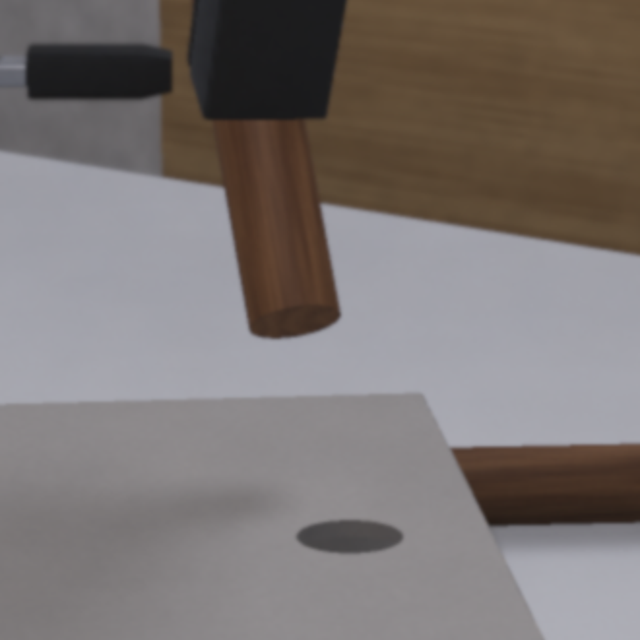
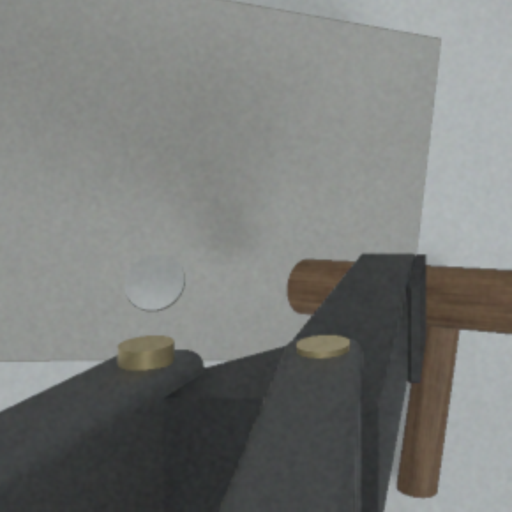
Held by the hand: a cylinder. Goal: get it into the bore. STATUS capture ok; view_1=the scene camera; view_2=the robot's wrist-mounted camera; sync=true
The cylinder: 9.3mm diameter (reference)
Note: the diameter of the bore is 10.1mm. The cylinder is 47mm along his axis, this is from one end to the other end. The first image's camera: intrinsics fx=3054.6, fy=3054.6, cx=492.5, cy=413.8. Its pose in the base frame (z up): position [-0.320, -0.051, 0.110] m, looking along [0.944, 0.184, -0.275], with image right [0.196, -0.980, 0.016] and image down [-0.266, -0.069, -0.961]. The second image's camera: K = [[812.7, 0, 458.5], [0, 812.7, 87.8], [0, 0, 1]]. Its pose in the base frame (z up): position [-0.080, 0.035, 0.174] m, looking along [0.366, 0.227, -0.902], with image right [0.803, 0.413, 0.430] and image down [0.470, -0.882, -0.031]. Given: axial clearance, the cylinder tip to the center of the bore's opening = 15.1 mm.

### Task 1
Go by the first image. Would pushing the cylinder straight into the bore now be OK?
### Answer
Not yet. Tilt the cylinder's rear end 10° to the right and 34° nearer to the camera, pivoting on its leading end. Move the cylinder 5 mm to the right and 22 mm nearer to the camera. Then push it straight in.
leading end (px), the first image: (295, 322)
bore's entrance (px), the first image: (349, 536)
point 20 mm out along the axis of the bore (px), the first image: (350, 330)
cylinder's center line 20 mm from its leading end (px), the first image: (262, 138)
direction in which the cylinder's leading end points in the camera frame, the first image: [0.19, 0.94, -0.29]
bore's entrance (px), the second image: (155, 283)
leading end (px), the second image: (305, 286)
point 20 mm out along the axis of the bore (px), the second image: (167, 306)
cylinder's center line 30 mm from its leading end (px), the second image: (455, 297)
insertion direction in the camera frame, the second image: [-0.43, 0.03, 0.90]
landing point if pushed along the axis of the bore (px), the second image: (284, 271)
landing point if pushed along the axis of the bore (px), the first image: (295, 467)

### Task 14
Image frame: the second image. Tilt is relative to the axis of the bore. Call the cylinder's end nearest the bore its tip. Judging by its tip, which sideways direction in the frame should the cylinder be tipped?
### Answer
Right

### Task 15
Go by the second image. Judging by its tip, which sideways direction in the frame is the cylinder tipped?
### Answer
Left
